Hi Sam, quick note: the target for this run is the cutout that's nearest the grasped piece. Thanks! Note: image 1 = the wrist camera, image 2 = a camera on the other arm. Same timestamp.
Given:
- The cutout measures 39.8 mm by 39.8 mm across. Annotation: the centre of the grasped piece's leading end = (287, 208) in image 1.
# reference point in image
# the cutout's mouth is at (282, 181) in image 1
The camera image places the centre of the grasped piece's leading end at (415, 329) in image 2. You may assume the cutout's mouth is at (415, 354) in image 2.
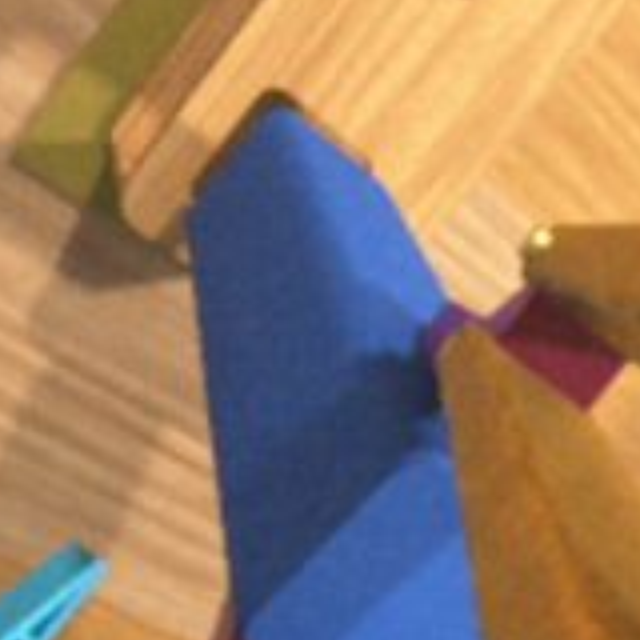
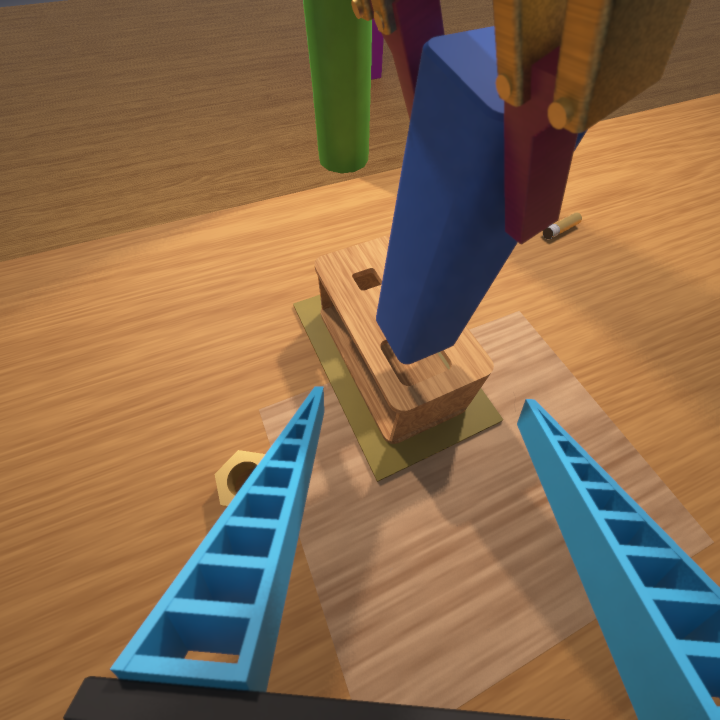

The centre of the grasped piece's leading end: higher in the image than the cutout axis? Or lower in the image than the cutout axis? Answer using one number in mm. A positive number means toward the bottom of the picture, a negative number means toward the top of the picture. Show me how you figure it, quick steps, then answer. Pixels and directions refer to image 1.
Leading end at (287, 208), cutout at (282, 181)
Gap along the axis ≈ 33.7 mm
Pushed straight in, it lands at (263, 169)
Its miss has a component of 13.8 px toward the top of the picture
Scale that way ≈ 3.58 px/mm
Offset = 13.8 / 3.58 = 3.9 mm
=> -3.9
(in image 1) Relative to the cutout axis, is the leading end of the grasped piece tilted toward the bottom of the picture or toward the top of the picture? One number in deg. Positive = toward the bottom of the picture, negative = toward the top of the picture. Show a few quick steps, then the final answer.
Leading end at (287, 208)
50 mm back along its center line: (319, 302)
If it were straight, that would be at (335, 284)
The difference has a component of 16.4 px toward the bottom of the picture
At about 4.52 px/mm, that's 16.4 / 4.52 = 3.6 mm
Its rear end leans asin(3.6 / 50) = 4° that way, so its leading end points toward the top of the picture
=> -4
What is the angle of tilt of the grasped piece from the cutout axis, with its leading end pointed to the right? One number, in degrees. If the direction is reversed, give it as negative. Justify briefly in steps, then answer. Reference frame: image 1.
Leading end at (287, 208)
50 mm back along its center line: (319, 302)
If it were straight, that would be at (335, 284)
The difference has a component of 15.9 px to the left
At about 4.81 px/mm, that's 15.9 / 4.81 = 3.3 mm
Its rear end leans asin(3.3 / 50) = 4° that way, so its leading end points to the right
=> 4
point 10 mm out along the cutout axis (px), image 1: (289, 192)
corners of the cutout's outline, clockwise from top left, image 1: (270, 77), (380, 167), (293, 275), (180, 196)
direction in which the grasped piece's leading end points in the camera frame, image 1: [-0.22, -0.54, 0.81]
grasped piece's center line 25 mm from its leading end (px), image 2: (423, 306)
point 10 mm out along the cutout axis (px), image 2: (417, 346)
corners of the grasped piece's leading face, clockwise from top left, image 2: (374, 316), (425, 297), (456, 343), (402, 365)
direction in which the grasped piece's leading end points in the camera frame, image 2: [-0.05, 0.43, 0.90]
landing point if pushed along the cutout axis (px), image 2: (407, 358)
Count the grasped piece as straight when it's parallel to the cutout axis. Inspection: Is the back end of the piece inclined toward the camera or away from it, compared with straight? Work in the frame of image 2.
The back end is inclined 4° toward the camera.
